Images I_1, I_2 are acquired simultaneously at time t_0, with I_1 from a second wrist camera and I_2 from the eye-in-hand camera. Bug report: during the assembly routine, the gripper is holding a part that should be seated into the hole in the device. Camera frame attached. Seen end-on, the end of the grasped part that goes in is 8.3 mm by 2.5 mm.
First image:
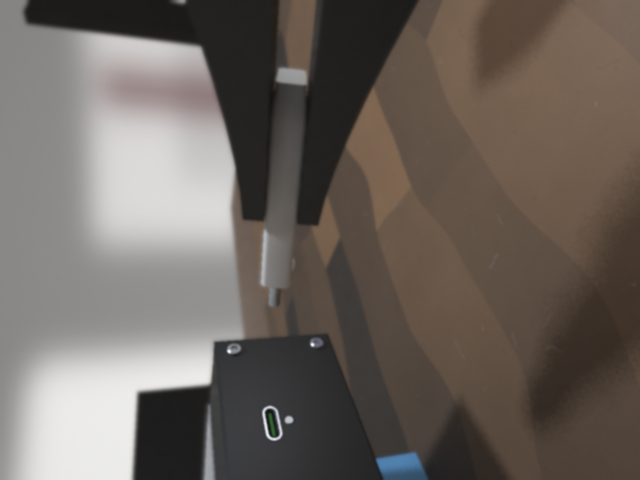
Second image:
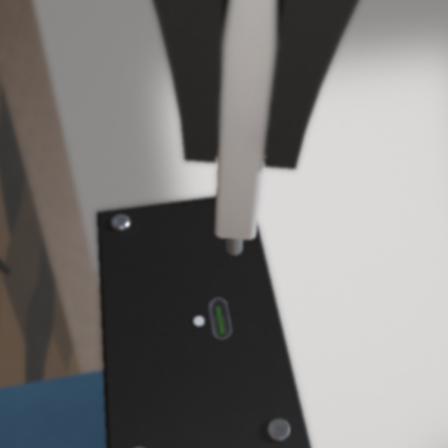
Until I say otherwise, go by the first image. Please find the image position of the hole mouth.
(272, 422)
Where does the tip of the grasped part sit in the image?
(275, 295)
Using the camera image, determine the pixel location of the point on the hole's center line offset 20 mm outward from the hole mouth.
(281, 368)
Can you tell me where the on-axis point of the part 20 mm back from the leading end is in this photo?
(281, 217)
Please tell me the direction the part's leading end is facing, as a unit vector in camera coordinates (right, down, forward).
[-0.11, 0.84, 0.54]
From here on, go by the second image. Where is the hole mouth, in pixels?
(220, 318)
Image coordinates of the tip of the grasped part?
(235, 234)
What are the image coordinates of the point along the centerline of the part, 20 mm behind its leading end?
(242, 145)
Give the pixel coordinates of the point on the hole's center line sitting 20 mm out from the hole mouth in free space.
(217, 264)
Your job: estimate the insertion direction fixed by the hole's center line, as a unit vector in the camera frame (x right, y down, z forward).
[-0.07, 0.64, 0.76]
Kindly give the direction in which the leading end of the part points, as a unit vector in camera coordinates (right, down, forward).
[-0.12, 0.65, 0.75]
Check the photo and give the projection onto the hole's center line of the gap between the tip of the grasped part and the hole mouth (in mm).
36.8
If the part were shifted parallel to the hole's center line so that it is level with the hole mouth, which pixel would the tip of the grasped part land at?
(236, 342)
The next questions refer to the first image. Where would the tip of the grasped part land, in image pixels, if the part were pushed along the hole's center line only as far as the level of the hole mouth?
(259, 403)
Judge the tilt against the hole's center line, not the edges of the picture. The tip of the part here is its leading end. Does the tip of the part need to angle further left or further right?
Further left
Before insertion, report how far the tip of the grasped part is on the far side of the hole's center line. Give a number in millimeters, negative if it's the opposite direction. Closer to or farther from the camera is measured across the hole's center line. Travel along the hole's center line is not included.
5.2
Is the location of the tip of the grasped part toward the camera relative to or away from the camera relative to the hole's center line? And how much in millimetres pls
5.2 mm away
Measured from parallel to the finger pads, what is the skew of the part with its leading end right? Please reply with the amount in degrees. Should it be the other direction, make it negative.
0.0
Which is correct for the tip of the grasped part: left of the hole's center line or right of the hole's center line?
Left
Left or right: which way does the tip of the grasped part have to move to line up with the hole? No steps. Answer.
Right
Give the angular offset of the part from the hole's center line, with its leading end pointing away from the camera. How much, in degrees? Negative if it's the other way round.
1.2
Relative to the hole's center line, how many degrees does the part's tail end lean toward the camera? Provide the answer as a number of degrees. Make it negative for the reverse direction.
1.2
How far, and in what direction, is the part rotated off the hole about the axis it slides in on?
13.0 degrees clockwise
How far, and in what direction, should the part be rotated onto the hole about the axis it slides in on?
13.0 degrees counterclockwise
